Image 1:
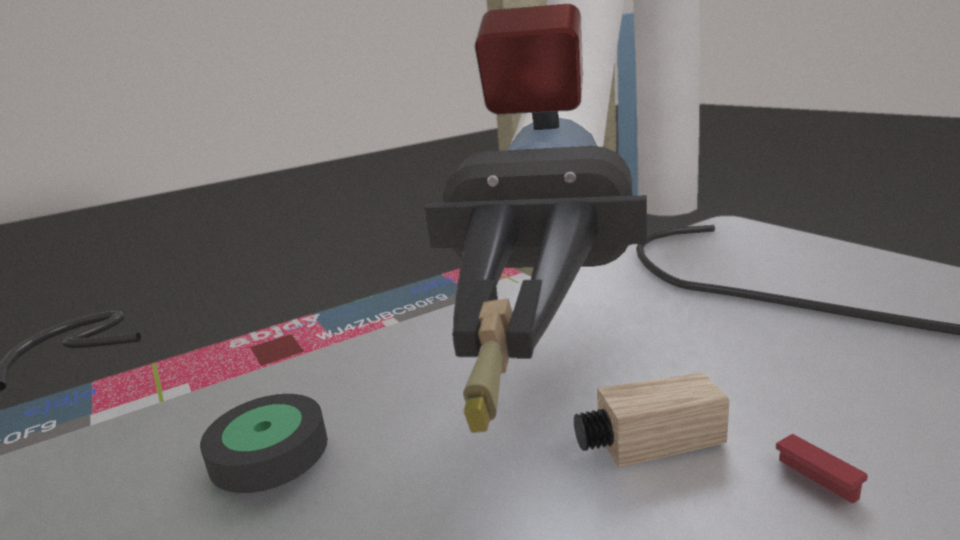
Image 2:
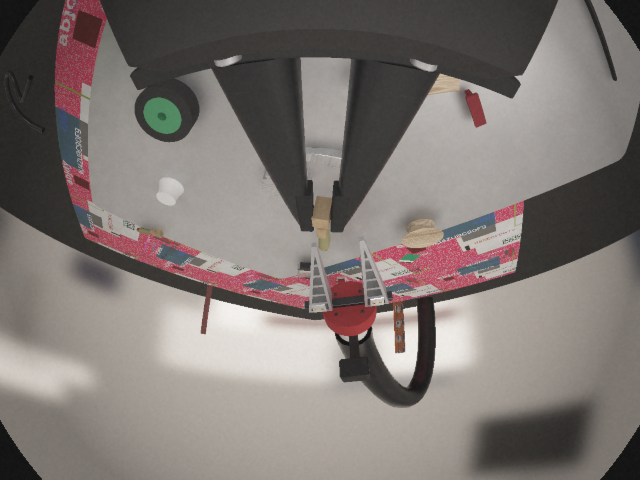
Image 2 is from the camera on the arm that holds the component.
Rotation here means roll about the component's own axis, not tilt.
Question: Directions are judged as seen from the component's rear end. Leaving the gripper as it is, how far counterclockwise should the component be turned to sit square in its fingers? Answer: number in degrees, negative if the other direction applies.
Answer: 9
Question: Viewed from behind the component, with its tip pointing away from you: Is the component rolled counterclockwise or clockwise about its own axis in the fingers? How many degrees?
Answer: clockwise, 9°
